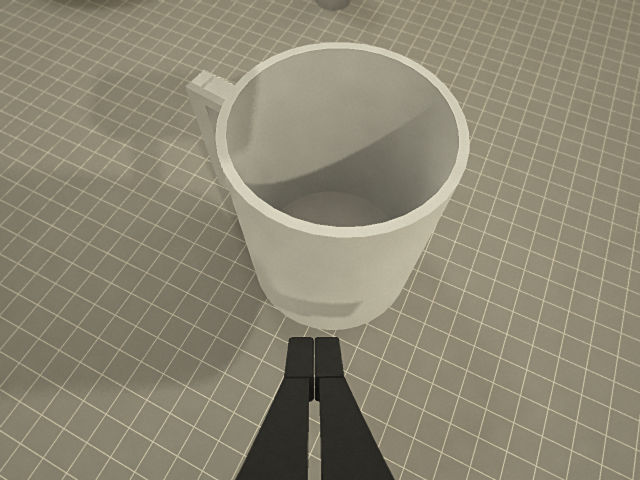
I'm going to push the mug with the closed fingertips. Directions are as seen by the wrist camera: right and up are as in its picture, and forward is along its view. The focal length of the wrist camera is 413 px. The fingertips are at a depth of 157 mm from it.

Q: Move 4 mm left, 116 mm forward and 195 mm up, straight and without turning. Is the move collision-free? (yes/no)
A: no

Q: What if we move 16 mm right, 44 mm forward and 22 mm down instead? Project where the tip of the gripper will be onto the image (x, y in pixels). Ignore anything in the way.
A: [348, 369]
